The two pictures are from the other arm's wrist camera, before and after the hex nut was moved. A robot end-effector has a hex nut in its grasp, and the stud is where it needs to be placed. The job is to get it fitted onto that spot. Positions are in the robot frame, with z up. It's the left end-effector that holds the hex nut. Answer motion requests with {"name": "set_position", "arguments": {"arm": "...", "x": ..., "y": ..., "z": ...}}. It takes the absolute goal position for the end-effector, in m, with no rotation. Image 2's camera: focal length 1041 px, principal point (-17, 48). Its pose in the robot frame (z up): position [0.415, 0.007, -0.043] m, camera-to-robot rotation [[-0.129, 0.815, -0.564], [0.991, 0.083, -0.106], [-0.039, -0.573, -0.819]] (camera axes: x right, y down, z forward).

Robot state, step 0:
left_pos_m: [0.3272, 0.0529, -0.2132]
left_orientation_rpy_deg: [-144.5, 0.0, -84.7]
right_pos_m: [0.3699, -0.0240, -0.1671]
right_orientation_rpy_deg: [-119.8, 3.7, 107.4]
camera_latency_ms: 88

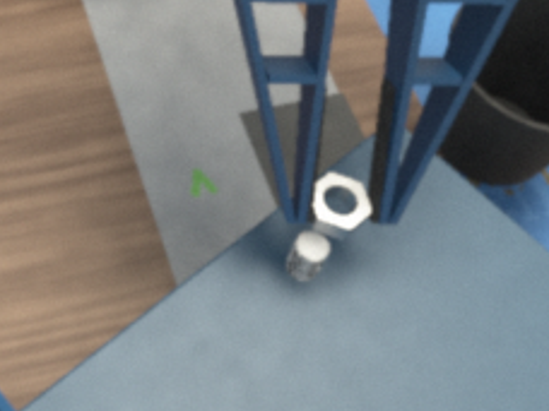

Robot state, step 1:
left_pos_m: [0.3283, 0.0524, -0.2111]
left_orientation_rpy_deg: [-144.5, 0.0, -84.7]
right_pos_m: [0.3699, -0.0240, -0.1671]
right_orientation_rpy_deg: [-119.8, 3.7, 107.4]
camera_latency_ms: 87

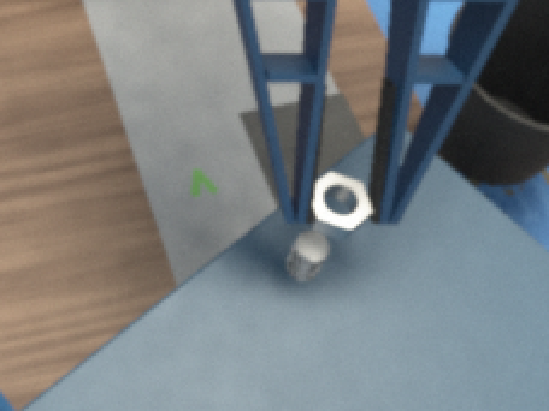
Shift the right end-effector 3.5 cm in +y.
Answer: {"name": "set_position", "arguments": {"arm": "right", "x": 0.3699, "y": 0.0110, "z": -0.1671}}
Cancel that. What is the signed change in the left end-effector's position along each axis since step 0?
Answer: [0.0011, -0.0005, 0.0021]
